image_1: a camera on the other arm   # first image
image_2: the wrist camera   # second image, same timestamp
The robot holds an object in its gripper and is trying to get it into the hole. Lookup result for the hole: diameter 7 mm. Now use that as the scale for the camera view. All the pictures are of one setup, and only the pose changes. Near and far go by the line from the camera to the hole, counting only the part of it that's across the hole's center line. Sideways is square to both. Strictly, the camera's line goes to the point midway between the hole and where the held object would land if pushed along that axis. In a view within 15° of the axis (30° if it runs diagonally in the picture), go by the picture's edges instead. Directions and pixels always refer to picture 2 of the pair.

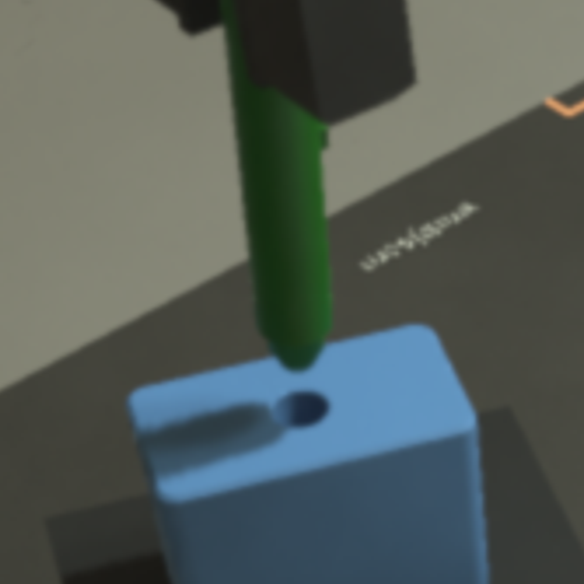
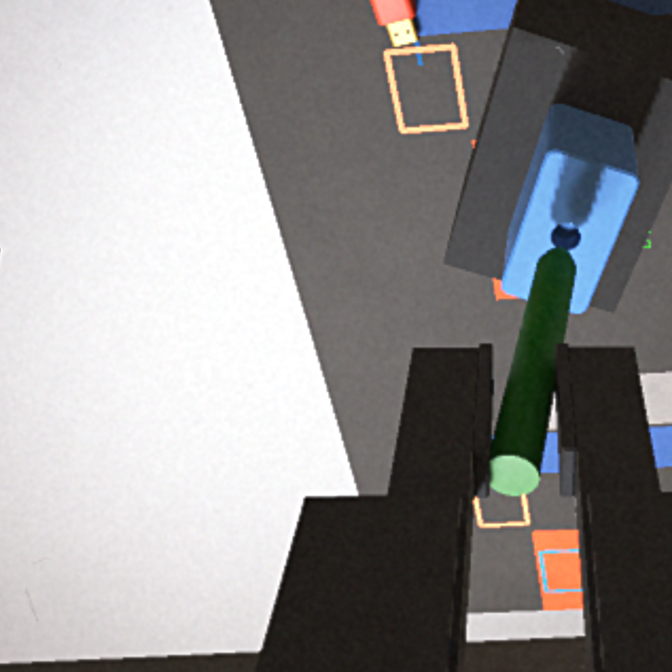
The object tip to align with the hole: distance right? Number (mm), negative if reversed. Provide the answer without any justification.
+1.3
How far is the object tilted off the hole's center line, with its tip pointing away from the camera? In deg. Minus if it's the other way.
-1.1
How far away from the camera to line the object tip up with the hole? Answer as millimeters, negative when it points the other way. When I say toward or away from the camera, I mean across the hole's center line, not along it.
-0.1

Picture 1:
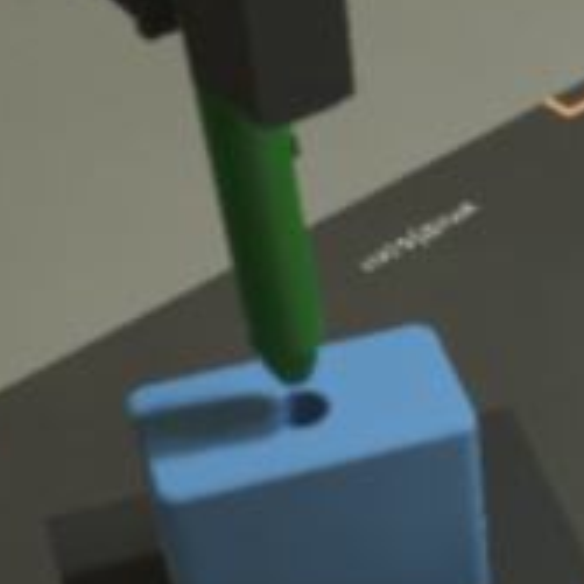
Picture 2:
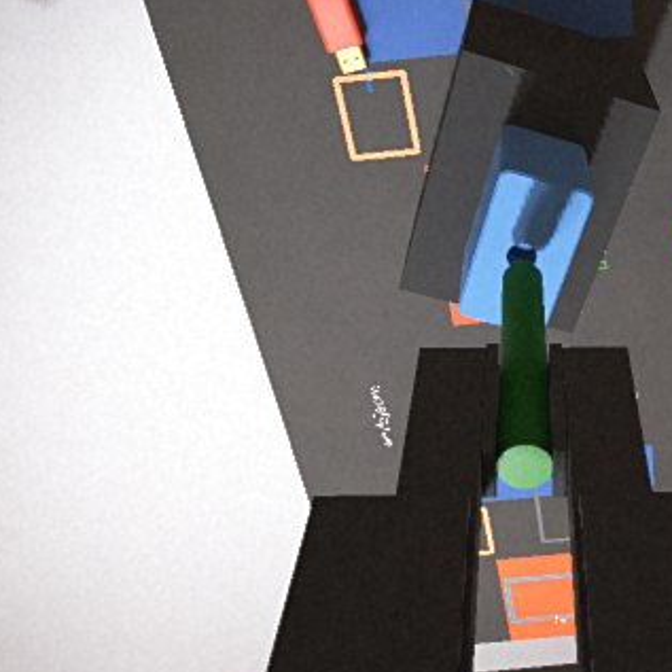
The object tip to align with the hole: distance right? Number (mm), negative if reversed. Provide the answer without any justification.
-0.1
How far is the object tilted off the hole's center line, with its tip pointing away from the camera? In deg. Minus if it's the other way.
+1.6
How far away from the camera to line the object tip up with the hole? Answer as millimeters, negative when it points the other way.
0.0

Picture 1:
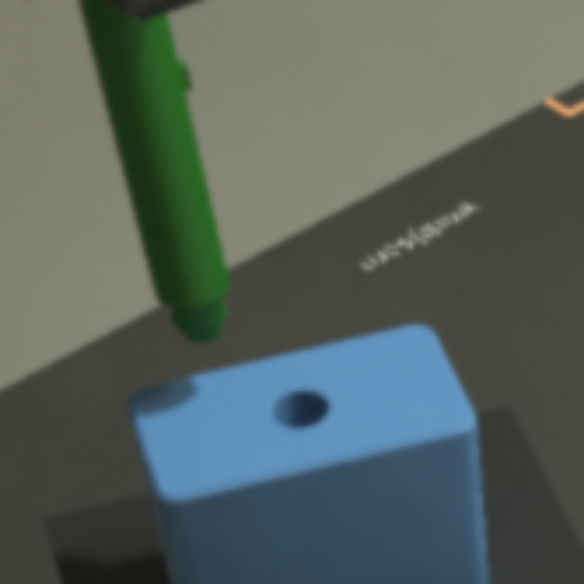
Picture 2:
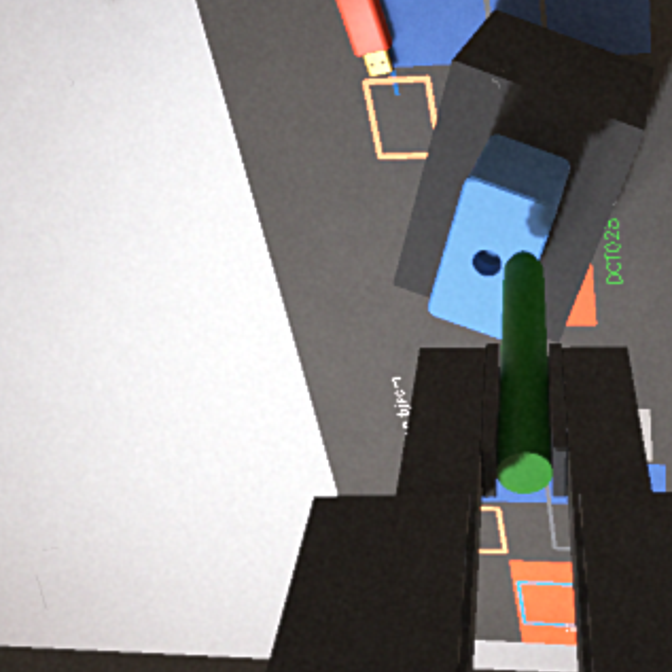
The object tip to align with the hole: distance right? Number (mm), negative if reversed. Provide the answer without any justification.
-7.4
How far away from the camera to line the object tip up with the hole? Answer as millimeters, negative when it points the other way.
+9.1

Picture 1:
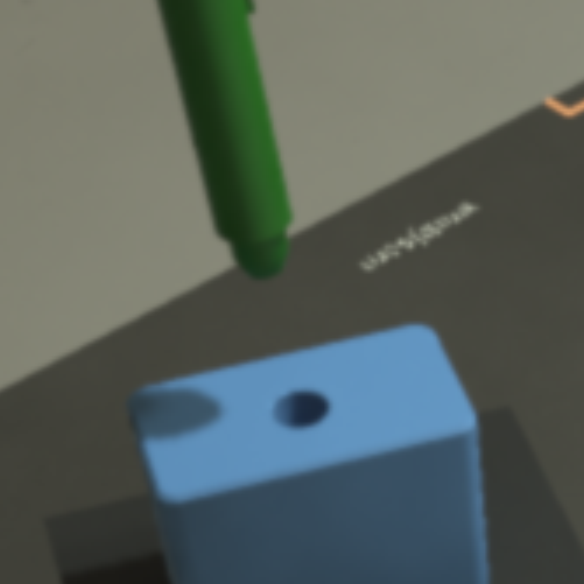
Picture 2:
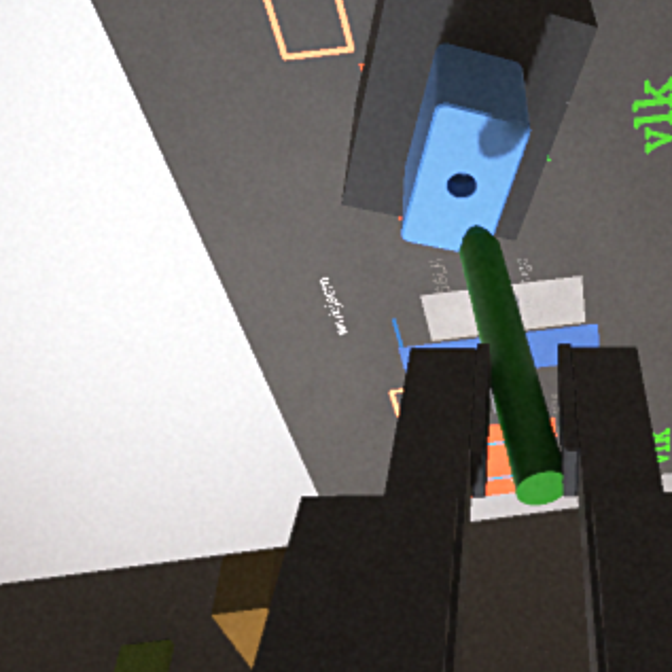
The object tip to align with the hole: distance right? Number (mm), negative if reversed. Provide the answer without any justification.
-2.7
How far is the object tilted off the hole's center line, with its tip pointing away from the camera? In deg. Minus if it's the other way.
+0.3
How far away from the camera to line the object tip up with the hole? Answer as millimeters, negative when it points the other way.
+0.3

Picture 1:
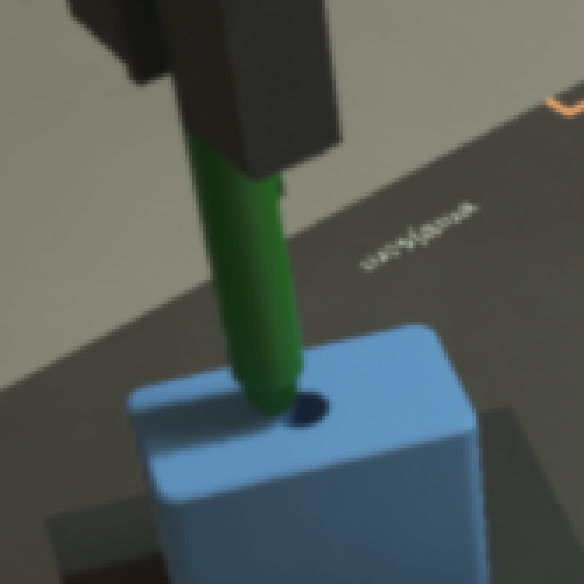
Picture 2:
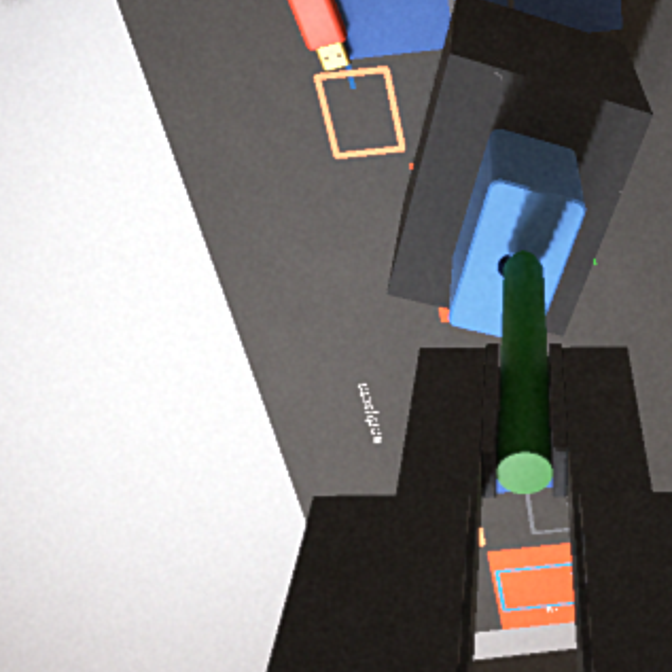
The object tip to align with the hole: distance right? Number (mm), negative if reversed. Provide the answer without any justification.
-2.4
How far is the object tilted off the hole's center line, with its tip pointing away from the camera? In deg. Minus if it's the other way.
+0.8
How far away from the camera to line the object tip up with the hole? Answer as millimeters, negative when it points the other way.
+2.2
